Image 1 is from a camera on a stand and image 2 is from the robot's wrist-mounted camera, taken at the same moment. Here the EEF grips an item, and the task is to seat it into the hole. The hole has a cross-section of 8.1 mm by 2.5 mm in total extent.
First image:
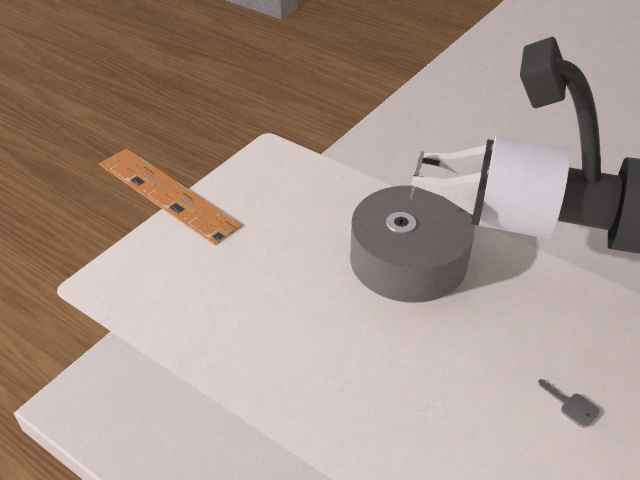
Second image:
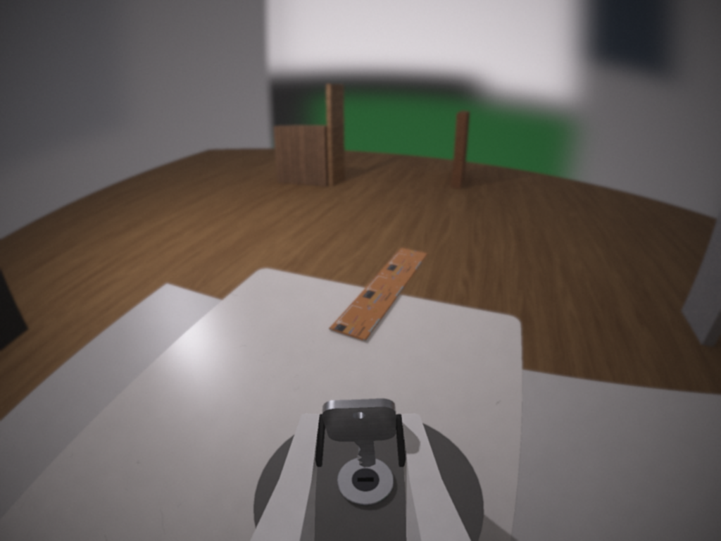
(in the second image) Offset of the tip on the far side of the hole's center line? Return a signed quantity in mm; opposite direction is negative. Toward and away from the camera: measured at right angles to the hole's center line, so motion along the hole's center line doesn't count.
-6.1
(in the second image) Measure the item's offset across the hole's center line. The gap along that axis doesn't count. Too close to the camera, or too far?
Too close.
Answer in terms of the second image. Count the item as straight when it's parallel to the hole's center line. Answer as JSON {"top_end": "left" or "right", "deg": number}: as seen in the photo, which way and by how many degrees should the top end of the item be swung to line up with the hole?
{"top_end": "right", "deg": 3.8}
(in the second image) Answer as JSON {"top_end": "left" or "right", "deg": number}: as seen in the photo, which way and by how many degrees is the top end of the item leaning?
{"top_end": "left", "deg": 3.8}
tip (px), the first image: (410, 199)
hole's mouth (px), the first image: (401, 221)
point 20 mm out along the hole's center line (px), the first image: (403, 205)
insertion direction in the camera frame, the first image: [0.00, 0.73, 0.69]
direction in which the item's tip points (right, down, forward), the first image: [-0.07, 0.66, 0.75]
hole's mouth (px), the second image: (365, 479)
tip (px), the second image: (366, 464)
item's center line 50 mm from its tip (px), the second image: (357, 403)
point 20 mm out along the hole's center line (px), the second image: (366, 461)
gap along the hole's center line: 27.7 mm
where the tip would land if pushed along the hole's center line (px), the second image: (365, 490)
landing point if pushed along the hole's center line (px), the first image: (407, 222)
